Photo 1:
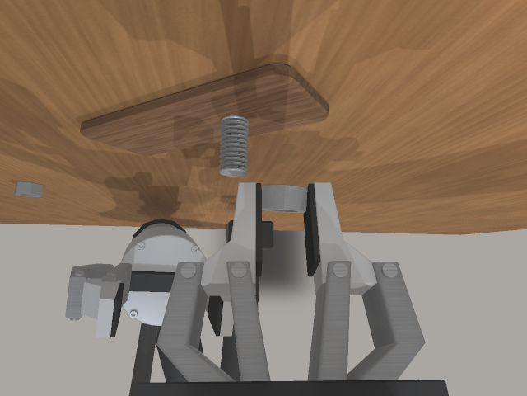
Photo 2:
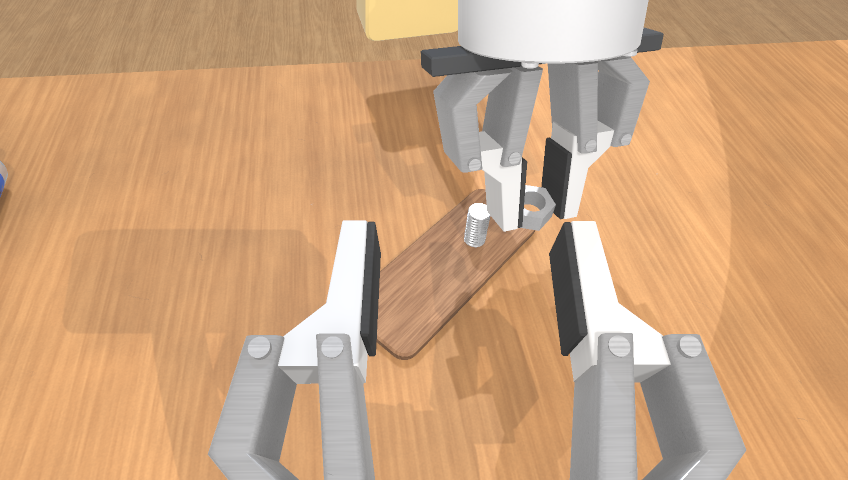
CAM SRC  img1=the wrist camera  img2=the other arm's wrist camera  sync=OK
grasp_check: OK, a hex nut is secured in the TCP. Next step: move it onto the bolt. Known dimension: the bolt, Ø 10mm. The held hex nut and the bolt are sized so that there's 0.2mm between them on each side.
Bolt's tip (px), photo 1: (233, 173)
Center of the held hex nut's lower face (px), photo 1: (284, 187)
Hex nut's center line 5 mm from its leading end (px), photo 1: (283, 201)
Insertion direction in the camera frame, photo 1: [0.01, -0.99, 0.17]
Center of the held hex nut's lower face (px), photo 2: (529, 214)
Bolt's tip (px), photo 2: (479, 210)
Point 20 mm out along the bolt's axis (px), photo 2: (485, 176)
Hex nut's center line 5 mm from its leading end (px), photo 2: (531, 206)
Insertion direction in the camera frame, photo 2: [-0.06, 0.63, 0.78]
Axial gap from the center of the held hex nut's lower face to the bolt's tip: 3 mm
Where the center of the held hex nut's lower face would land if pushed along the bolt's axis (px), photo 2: (527, 218)
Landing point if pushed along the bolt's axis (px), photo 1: (284, 180)
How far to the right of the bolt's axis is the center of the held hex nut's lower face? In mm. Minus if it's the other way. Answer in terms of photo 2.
20
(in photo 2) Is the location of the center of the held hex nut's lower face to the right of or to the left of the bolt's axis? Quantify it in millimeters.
Right, 20 mm
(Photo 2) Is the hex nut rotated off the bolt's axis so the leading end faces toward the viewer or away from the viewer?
Away
